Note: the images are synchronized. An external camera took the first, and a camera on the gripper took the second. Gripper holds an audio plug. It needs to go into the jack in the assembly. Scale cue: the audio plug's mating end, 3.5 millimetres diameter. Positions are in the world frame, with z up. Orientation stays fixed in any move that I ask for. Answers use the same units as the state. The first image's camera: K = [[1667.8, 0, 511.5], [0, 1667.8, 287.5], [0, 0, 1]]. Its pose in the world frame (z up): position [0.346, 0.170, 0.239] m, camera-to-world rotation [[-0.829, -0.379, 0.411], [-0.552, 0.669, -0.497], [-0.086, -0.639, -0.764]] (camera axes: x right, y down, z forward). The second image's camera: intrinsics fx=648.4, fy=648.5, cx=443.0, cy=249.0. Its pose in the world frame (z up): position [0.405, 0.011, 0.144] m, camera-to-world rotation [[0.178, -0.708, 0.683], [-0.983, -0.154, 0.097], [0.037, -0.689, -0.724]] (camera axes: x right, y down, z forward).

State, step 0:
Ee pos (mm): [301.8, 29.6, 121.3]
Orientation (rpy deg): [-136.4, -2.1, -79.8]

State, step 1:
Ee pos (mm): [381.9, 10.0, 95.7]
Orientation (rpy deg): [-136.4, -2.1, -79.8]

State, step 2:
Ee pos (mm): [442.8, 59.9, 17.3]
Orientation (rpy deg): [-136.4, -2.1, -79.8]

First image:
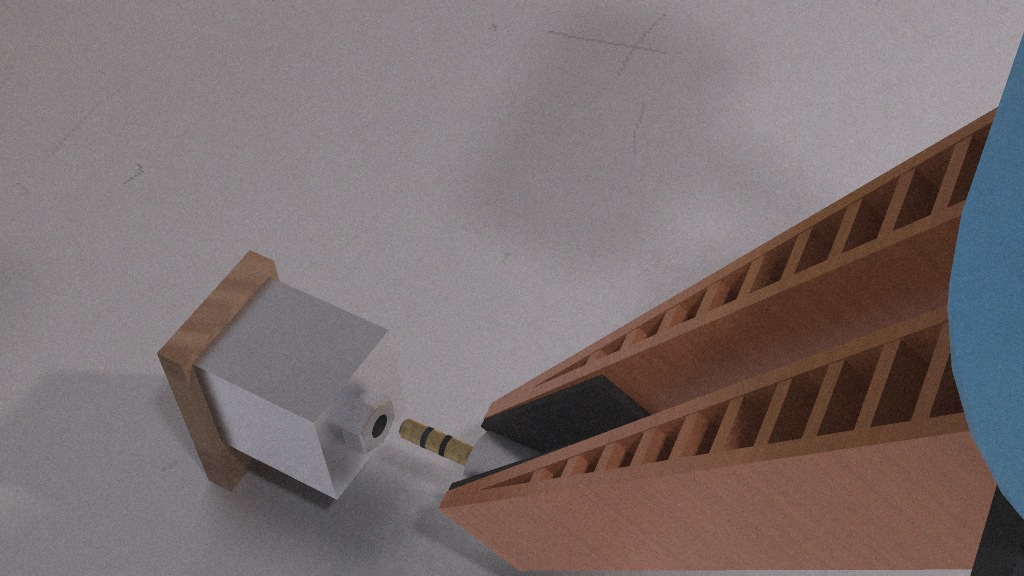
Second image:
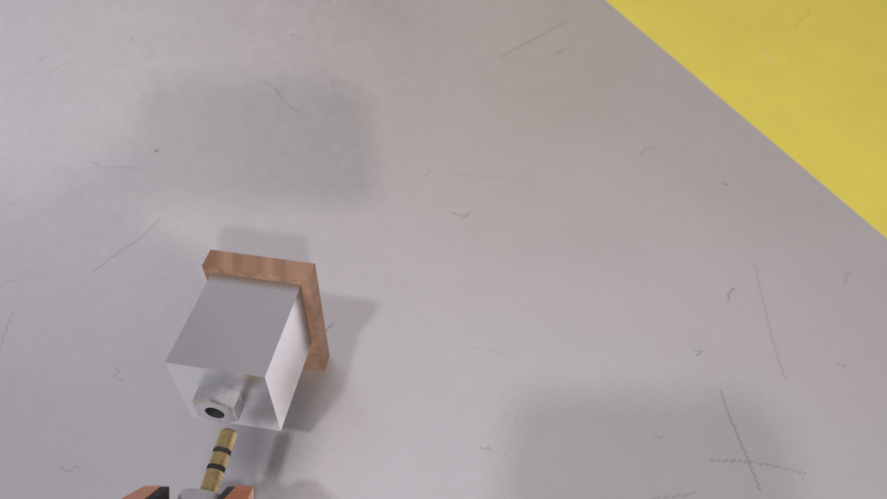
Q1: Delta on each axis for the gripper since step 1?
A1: [60.9, 49.9, -78.4]
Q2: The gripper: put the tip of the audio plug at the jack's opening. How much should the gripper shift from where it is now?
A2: [1.8, 3.3, 2.9]
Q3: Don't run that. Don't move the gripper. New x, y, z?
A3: [442.8, 59.9, 17.3]
